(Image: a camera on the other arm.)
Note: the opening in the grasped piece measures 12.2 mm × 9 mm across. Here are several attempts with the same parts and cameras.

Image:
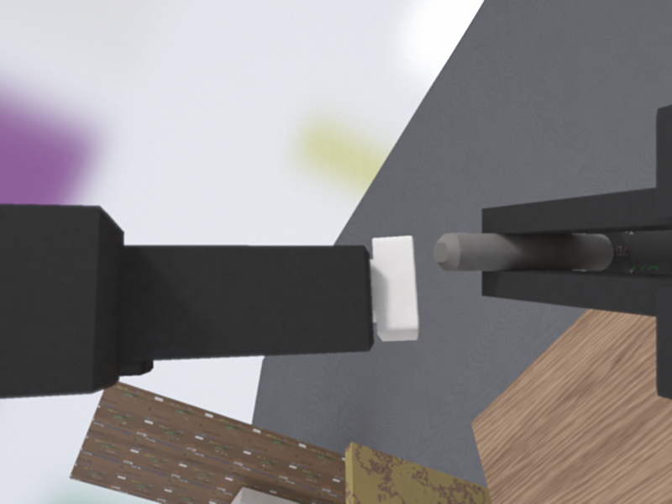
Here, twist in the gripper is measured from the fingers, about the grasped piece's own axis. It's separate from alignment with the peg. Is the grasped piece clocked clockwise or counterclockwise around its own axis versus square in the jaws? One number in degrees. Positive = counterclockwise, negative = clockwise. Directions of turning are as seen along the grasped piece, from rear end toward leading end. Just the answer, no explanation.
4

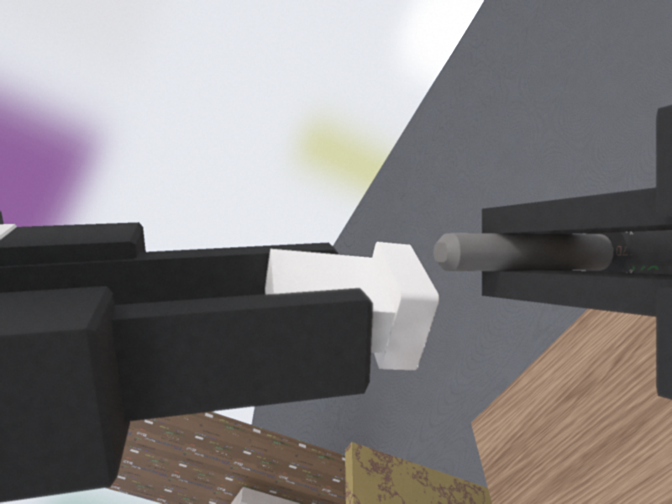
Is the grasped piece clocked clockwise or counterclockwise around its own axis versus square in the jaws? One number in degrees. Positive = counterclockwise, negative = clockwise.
-11

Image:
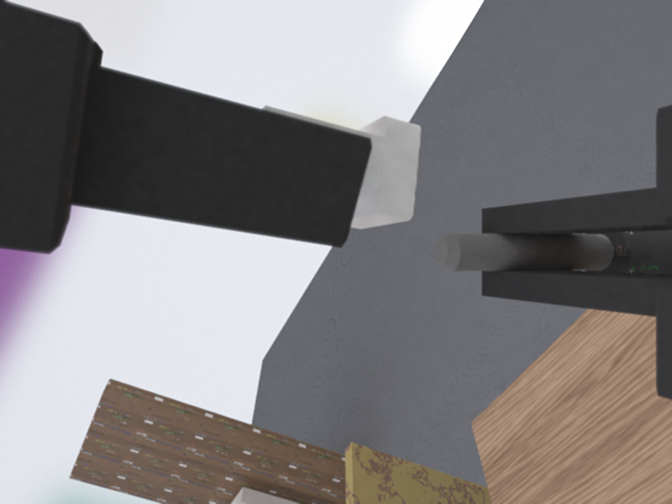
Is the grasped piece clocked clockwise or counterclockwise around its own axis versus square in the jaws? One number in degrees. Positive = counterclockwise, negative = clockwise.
21

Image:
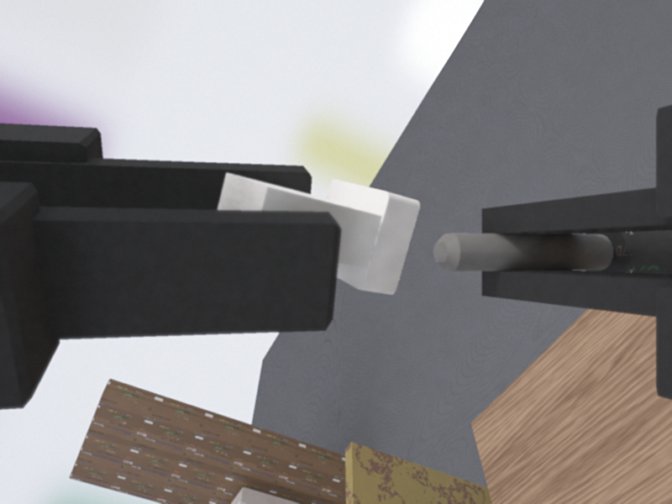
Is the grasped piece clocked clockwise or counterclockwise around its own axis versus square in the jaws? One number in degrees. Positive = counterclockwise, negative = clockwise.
14
